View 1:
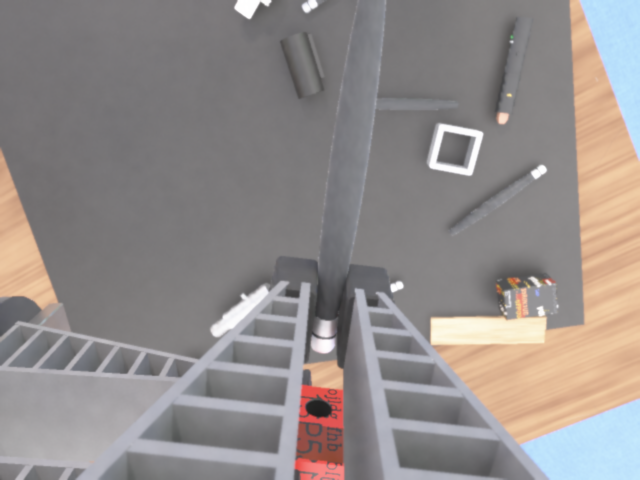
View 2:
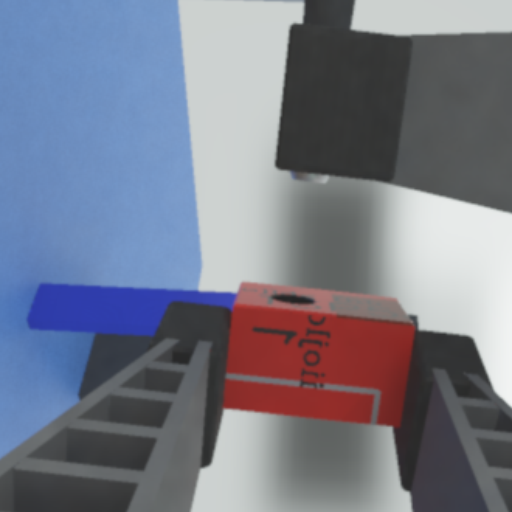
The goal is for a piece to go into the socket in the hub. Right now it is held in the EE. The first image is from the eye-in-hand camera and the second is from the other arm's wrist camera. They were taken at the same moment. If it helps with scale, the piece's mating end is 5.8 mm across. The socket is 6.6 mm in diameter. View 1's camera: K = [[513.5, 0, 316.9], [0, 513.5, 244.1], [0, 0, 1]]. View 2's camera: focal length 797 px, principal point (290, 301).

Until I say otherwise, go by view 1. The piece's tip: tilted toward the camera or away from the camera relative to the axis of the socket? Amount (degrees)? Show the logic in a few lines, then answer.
If it were straight, the piece would be seen about 57° from end-on
It's seen about 57° from end-on
Its back end leans 57 - 57 = 0°
=> 0 deg

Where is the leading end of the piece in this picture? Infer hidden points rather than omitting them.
(321, 346)

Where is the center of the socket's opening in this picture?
(318, 407)

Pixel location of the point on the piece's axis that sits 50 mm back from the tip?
(352, 137)

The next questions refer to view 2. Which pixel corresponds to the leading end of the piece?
(308, 180)

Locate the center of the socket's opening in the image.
(293, 299)

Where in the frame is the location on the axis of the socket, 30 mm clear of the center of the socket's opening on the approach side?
(316, 98)

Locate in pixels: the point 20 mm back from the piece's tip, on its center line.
(325, 39)

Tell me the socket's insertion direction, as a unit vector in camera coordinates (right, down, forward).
[-0.11, 0.97, 0.21]

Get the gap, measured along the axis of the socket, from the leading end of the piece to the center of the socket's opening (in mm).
18.2 mm

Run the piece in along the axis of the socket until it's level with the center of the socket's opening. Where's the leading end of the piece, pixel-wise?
(294, 301)

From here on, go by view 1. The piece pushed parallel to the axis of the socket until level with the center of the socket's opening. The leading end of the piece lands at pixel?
(313, 407)

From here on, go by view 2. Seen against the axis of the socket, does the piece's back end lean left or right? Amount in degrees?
0 deg

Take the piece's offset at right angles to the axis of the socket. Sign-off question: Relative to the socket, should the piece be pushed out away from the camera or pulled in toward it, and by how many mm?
Out away from the camera, 1.4 mm

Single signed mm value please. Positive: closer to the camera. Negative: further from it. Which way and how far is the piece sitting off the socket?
1.4
